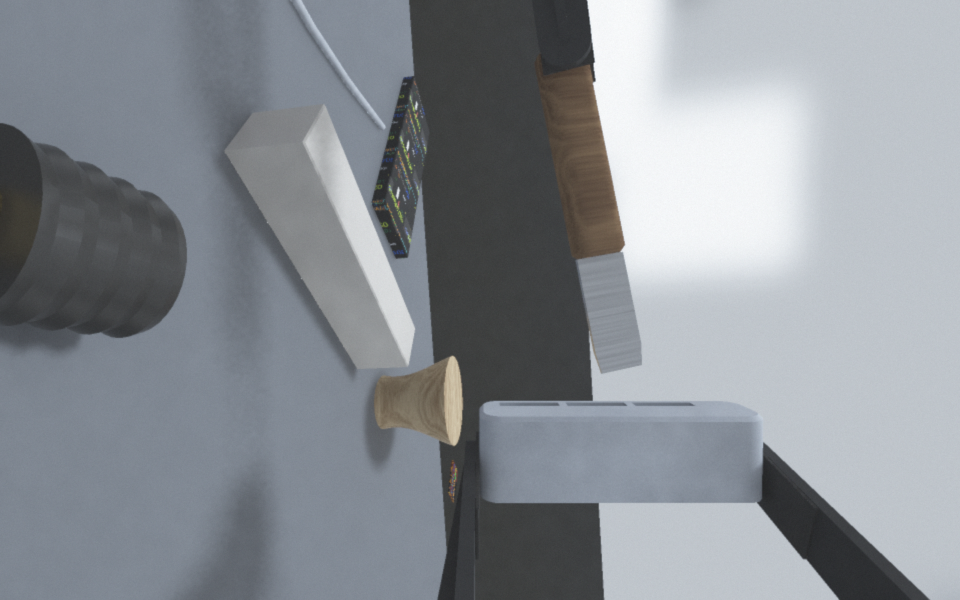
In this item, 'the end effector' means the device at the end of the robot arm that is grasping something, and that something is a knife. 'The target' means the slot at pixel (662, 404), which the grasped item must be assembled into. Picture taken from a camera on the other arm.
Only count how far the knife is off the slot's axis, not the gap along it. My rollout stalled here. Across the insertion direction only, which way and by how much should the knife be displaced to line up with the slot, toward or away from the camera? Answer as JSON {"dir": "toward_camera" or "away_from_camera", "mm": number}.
{"dir": "away_from_camera", "mm": 5.3}
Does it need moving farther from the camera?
Yes.
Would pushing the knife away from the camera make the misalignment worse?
No
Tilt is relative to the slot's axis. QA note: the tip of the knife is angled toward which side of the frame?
Right
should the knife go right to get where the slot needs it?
yes
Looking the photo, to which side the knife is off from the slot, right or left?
Left
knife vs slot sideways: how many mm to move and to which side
14.3 mm, right
